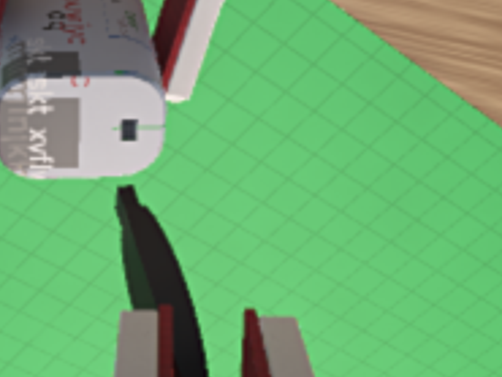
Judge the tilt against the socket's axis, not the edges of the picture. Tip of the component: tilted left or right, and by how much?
Left by 7°
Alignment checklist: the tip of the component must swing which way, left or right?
right
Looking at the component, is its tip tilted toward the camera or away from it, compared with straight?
toward
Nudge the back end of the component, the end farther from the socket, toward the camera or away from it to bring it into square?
Toward the camera
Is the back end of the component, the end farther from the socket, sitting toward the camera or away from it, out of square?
Away from it
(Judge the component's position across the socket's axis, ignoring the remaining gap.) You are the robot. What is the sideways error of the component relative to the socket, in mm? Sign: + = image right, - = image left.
-2.3 mm
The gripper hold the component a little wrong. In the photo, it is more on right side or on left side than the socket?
Left side
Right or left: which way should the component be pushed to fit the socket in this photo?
It should be pushed to the right.
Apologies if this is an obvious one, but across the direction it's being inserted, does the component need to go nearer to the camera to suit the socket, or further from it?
further
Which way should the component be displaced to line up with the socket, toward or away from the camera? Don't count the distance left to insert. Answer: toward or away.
away
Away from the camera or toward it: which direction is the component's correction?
Away from the camera.
